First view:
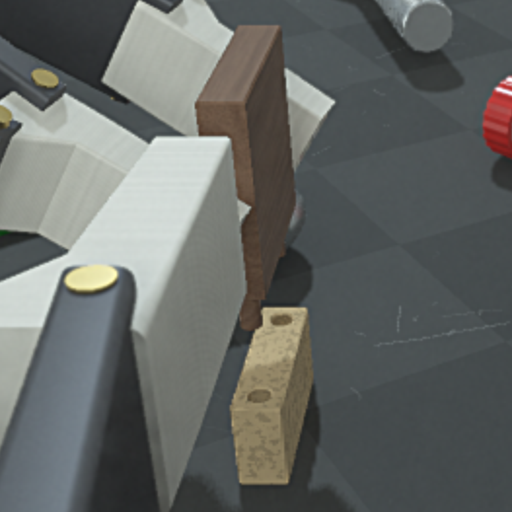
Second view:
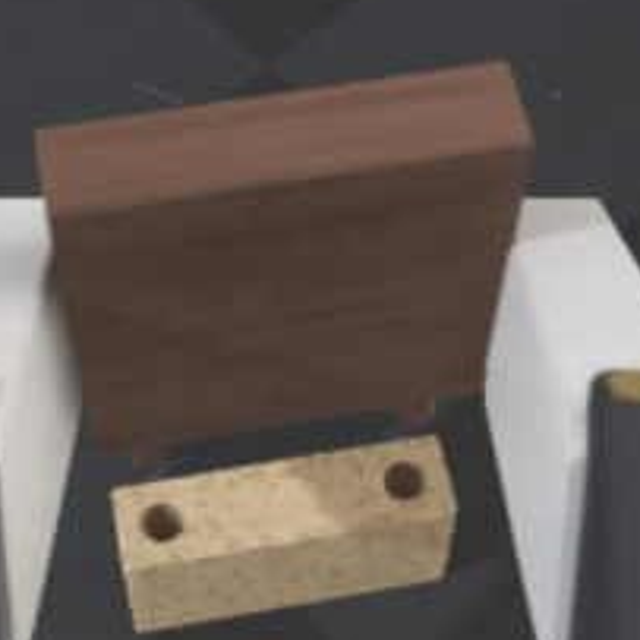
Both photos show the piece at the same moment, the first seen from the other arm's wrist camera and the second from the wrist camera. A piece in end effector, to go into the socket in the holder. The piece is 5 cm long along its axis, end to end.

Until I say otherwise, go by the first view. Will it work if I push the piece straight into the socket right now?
Yes. It's lined up and straight, so guide it straight in.
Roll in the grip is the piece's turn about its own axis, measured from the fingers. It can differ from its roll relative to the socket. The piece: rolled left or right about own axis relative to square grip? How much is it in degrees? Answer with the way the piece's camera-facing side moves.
right, 11°
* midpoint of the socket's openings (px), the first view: [271, 354]
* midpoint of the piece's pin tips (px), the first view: [264, 289]
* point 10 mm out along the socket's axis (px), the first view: [266, 315]
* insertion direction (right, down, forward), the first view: [0.00, 0.87, 0.50]
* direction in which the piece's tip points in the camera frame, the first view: [0.00, 0.87, 0.50]
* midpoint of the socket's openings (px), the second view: [283, 499]
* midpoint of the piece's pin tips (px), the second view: [284, 431]
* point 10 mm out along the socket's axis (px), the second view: [283, 459]
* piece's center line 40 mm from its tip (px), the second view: [283, 206]
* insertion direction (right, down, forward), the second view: [0.00, 0.51, 0.86]
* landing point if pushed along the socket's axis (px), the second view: [284, 499]
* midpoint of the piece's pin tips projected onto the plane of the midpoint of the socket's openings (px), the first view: [271, 355]
